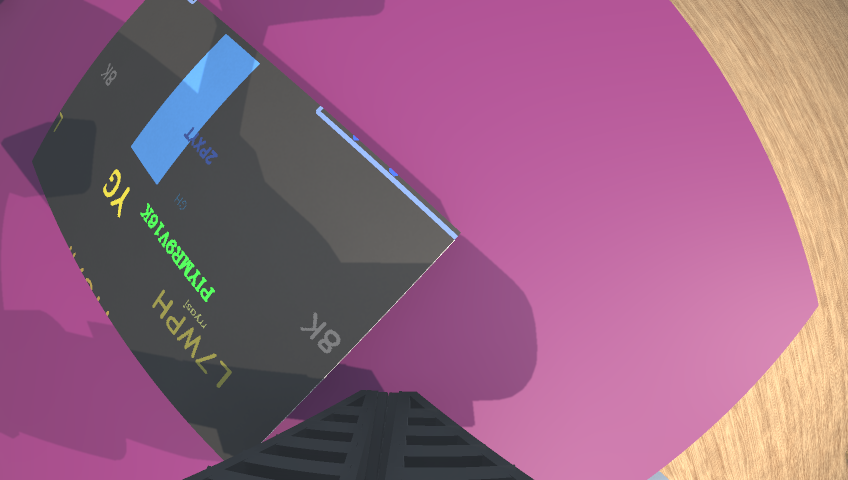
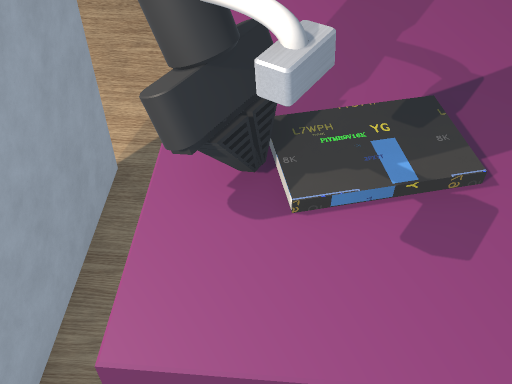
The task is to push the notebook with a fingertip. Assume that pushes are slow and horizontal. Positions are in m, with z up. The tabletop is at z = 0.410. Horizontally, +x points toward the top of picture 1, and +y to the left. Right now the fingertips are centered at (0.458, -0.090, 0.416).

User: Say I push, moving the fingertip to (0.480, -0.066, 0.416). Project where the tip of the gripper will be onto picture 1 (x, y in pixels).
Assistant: (293, 322)

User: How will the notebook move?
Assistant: It slides along with almost no turn.
